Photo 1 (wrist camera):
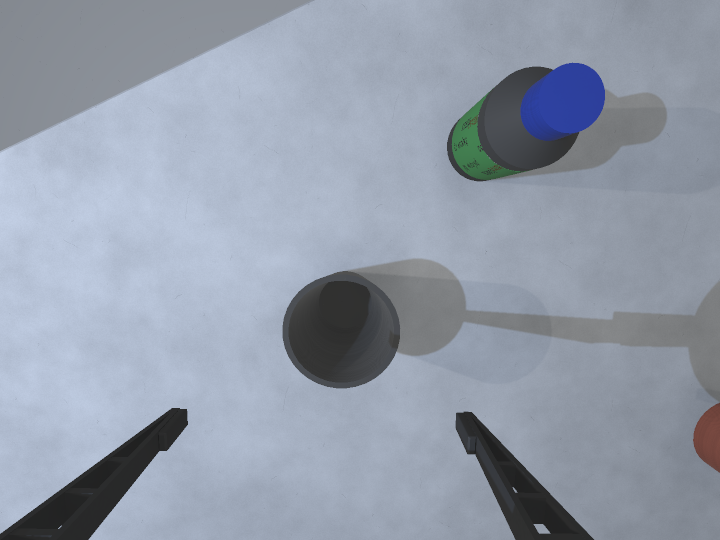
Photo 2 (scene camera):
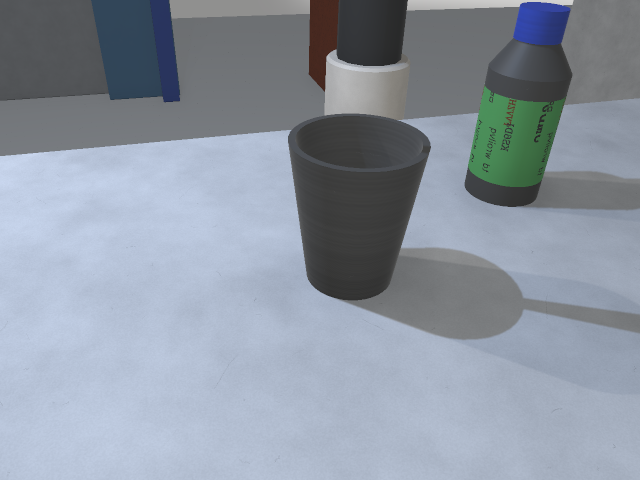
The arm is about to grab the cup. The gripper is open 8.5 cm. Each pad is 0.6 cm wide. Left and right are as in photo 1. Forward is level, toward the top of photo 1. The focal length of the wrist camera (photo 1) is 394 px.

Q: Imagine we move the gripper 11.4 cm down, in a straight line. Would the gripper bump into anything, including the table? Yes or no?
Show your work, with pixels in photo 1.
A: Path of the gripper's tip: (322, 418) to (338, 320)
Height above the table: 17.5 cm to 6.1 cm
Nothing is in the way.
Answer: No

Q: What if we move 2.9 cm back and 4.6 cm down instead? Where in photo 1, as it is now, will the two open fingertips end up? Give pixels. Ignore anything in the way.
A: (235, 424) and (427, 426)

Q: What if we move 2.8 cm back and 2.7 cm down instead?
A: (221, 446) and (436, 448)
